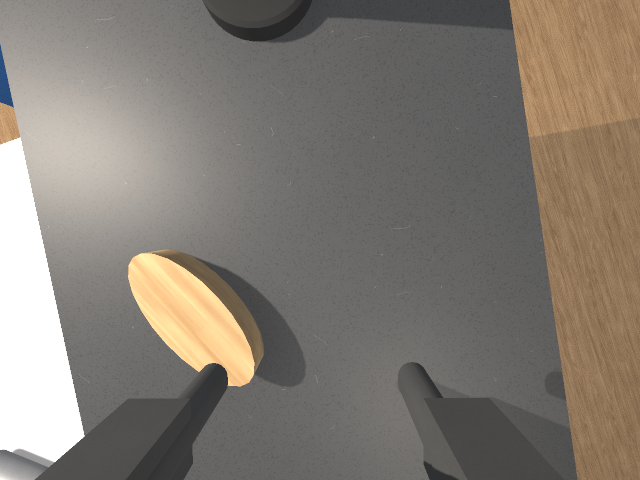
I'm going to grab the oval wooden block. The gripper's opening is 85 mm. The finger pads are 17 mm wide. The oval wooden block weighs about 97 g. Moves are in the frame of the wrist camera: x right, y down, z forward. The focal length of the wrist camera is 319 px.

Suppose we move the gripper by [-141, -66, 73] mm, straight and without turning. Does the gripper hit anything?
No
